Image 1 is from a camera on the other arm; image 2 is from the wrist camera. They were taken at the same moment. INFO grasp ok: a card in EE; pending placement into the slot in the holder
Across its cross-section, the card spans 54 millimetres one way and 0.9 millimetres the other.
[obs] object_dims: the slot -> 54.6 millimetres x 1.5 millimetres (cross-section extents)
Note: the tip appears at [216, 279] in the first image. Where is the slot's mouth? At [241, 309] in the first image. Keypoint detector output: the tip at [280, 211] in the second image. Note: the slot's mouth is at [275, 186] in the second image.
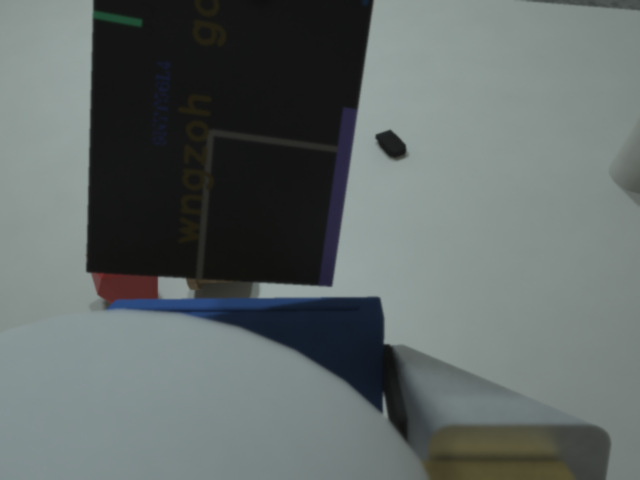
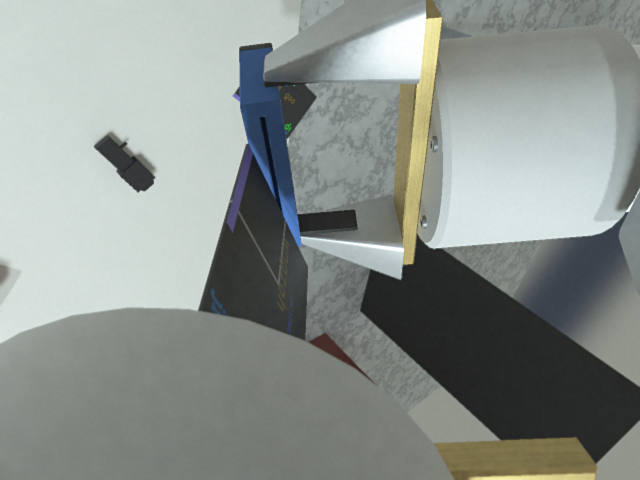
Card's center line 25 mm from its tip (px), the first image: [226, 169]
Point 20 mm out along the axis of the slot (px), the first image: [233, 226]
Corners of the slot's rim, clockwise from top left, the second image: [260, 120], [265, 119], [287, 237], [283, 238]
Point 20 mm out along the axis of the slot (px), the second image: [279, 227]
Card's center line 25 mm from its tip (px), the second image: [274, 259]
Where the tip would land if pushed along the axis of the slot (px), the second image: [278, 196]
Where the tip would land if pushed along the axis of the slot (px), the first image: [220, 310]

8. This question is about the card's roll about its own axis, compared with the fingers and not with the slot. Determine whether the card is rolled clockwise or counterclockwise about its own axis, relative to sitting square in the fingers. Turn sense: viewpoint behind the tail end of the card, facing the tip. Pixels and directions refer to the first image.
Counterclockwise

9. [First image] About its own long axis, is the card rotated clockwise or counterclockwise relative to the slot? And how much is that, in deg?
14° counterclockwise

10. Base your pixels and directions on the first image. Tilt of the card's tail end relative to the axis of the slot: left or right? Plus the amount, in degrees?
11° right

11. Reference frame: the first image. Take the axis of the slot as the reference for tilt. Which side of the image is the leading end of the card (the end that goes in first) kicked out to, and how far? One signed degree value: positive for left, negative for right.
11°

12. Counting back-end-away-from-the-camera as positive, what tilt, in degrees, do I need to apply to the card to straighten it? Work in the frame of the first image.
-4 degrees

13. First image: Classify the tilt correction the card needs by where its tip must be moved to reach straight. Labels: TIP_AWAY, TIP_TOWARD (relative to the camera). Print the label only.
TIP_AWAY

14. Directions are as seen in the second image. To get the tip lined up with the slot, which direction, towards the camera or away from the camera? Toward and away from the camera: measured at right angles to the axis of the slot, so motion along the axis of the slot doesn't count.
Towards

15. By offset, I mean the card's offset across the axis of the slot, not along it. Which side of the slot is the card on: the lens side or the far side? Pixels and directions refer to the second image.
the far side
